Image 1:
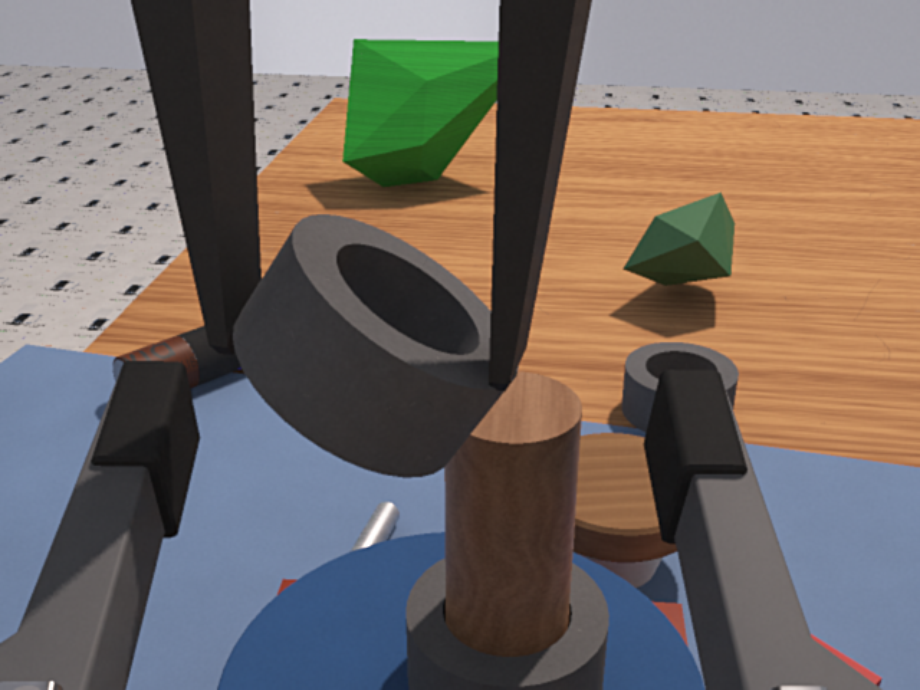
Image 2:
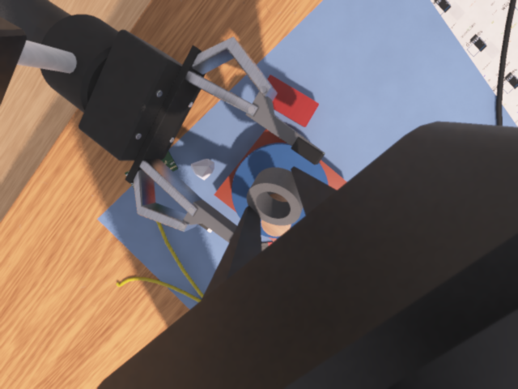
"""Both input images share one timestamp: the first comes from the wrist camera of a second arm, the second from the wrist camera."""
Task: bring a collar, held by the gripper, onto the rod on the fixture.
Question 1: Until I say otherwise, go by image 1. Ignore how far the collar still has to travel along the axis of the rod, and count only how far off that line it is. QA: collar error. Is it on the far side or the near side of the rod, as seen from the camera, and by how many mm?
Near side, 12.0 mm
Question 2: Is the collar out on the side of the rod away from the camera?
No
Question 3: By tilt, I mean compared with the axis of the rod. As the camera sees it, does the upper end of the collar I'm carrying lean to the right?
Yes
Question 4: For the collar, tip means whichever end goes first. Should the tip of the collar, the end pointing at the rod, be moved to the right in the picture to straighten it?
Yes
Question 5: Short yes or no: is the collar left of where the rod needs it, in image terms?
Yes
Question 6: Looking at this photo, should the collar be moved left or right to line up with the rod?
It should be moved right.
